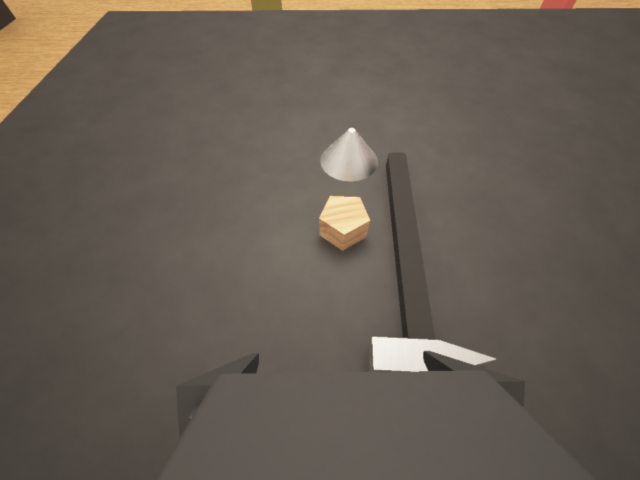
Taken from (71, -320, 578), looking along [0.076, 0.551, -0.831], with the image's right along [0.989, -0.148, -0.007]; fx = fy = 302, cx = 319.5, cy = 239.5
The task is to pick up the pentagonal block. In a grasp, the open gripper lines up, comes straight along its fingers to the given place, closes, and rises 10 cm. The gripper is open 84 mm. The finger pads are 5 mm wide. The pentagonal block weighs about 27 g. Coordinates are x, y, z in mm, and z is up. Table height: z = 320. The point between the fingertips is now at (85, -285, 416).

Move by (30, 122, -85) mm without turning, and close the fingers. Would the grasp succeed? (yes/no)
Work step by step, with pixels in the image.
Open fingertips: (300, 243) and (386, 242)
Their height above the table: 11 mm
Way in: clear.
The fingers overlap it by 6 mm from their tips.
They meet a corner or a slope.
That's too steep for friction to hold.
Answer: no
